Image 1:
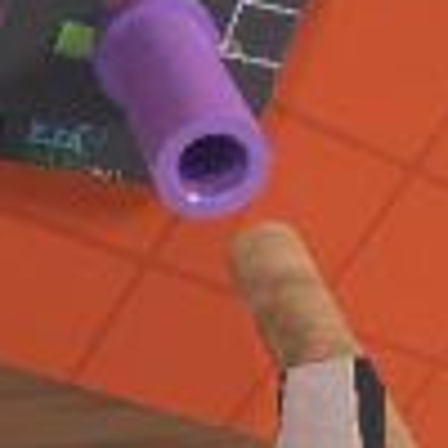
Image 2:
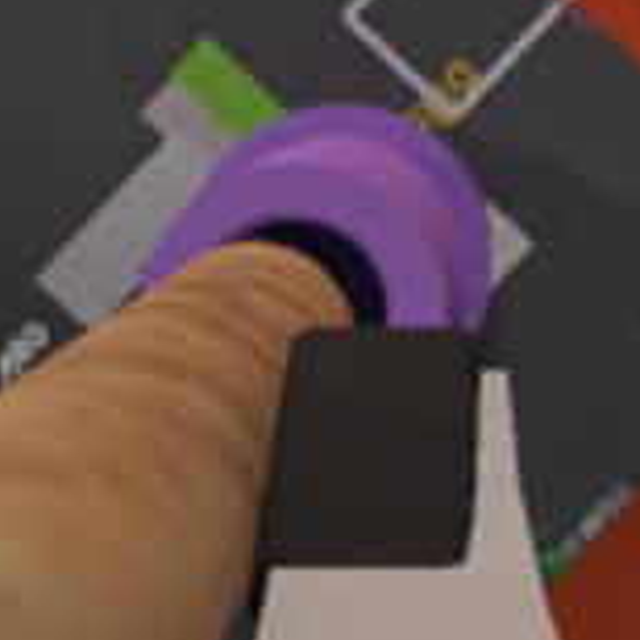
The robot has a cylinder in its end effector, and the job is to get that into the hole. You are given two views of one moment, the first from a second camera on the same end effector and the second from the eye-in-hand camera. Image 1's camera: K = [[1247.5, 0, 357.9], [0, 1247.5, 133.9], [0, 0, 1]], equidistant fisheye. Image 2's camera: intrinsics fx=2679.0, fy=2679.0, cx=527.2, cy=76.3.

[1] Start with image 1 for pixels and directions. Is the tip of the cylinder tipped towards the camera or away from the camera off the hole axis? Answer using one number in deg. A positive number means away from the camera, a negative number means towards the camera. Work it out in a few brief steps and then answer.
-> Tip at x=261, y=249
20 mm back along its center line: x=313, y=351
If it were straight, that would be at x=313, y=351
The difference has a component of 0.0 px towards the camera
At about 6.34 px/mm, that's 0.0 / 6.34 = 0.0 mm
Its back end leans asin(0.0 / 20) = 0° that way
Answer: 0
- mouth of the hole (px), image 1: x=213, y=168
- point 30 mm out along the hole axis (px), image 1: x=279, y=300
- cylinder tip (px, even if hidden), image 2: x=253, y=345
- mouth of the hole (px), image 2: x=292, y=316
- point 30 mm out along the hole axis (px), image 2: x=229, y=391
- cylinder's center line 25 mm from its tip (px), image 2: x=181, y=426
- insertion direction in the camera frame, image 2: [0.00, -0.02, 1.00]
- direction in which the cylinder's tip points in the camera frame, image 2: [0.00, -0.02, 1.00]
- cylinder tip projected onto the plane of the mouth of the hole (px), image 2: x=292, y=301
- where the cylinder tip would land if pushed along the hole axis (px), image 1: x=218, y=165

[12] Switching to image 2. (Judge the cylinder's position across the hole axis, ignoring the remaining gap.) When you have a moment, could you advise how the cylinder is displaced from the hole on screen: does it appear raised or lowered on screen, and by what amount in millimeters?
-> Raised, 0.8 mm
